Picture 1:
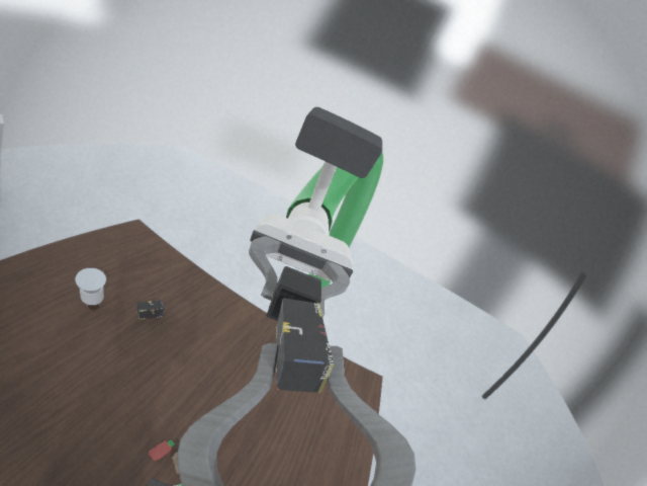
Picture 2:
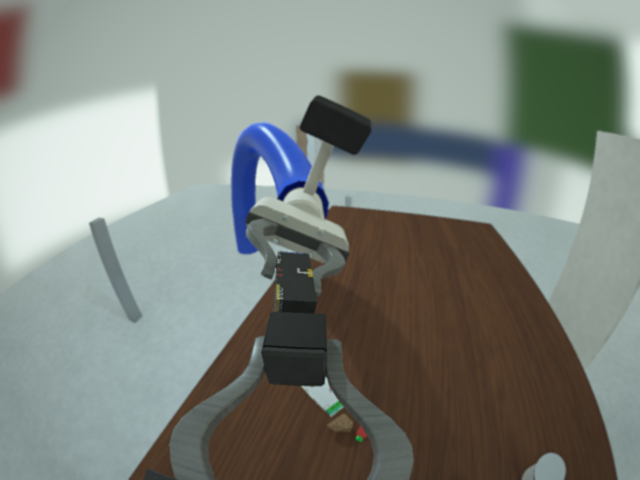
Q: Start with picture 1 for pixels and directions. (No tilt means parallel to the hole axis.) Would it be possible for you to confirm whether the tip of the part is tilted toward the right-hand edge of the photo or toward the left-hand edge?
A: It is tilted toward the left-hand edge.
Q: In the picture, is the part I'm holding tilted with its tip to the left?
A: Yes
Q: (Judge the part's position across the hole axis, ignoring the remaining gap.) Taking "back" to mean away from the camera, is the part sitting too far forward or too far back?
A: too far forward
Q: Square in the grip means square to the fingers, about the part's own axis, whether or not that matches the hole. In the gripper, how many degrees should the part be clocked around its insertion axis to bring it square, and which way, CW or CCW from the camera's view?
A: 14.4° CCW
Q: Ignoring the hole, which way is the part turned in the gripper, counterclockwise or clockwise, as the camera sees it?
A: It's turned clockwise in the gripper.
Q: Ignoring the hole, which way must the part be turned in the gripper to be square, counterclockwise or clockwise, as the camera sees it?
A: It must be turned counterclockwise in the gripper.
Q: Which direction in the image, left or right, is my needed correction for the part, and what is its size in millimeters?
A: Left, 3 mm
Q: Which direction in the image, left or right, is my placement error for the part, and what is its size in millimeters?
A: Right, 3 mm
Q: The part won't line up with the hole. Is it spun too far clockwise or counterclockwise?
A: It's spun 8.5° too far counterclockwise.
